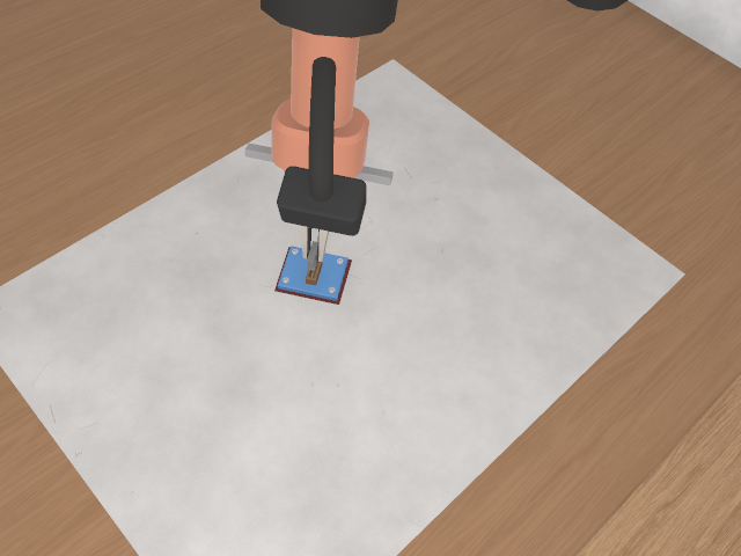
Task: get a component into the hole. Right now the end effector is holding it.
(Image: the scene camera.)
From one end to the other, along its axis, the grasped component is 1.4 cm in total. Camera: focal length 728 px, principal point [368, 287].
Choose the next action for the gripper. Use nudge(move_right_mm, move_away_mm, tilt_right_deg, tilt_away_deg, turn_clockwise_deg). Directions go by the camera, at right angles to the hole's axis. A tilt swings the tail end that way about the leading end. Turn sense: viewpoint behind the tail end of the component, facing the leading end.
nudge(0.0, 0.0, 0, 0, 0)

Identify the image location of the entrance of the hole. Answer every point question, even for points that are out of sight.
[314, 268]

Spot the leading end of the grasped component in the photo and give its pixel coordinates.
[313, 261]

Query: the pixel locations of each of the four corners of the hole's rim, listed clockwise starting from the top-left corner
[313, 258], [319, 259], [314, 278], [308, 276]

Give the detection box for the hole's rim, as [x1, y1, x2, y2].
[308, 258, 319, 278]

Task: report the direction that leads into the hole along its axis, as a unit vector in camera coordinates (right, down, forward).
[-0.03, 0.48, 0.88]

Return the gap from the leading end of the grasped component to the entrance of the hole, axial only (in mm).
10.9

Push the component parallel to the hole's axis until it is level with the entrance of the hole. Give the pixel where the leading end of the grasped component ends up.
[314, 268]

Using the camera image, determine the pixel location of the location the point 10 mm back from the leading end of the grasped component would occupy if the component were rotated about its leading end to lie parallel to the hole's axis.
[313, 254]
